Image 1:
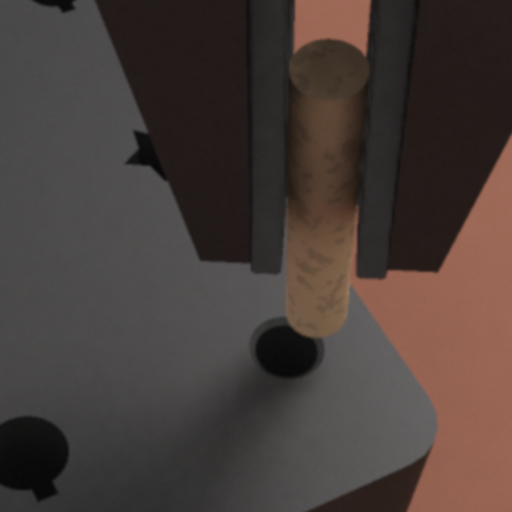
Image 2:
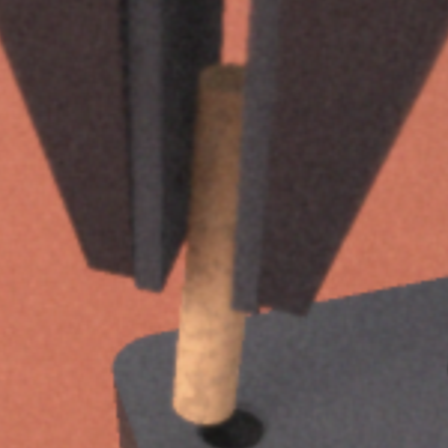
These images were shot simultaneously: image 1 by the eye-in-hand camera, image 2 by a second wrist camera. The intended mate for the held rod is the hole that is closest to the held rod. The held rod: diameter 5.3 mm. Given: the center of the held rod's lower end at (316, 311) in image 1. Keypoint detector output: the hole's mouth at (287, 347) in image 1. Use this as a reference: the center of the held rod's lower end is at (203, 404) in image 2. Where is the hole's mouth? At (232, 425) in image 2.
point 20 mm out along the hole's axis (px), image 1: (312, 191)
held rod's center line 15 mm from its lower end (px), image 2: (219, 253)
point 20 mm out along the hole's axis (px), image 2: (231, 234)
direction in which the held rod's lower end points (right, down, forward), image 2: [-0.07, 0.74, 0.67]
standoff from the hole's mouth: 3 mm
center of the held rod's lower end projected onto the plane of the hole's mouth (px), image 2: (204, 433)
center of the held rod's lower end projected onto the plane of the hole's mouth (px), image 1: (312, 334)

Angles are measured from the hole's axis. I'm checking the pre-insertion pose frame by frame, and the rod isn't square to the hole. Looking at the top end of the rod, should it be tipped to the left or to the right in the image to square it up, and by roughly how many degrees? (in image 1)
To the right, about 4.3°

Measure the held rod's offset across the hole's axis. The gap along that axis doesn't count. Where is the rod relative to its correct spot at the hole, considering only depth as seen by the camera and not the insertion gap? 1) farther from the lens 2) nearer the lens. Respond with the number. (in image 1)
1

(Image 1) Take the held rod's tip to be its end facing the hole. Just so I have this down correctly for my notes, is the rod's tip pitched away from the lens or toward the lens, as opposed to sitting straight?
Away

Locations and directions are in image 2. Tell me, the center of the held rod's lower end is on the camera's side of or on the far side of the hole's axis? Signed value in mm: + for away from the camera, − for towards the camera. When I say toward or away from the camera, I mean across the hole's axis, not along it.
-1
